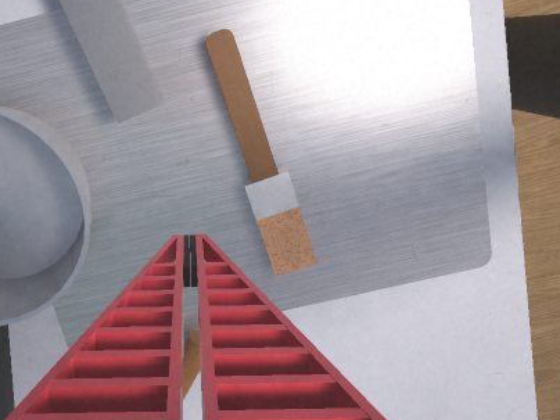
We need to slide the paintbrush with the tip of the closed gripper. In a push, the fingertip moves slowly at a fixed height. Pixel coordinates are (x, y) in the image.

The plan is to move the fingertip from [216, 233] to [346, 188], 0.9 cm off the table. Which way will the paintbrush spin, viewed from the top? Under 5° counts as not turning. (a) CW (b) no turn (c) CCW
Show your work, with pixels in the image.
In the image, it goes mostly right.
The center of mass is at [262, 169].
The push's line passes below the center of mass.
Pushing right, below the center of mass, turns it counterclockwise.
Answer: c
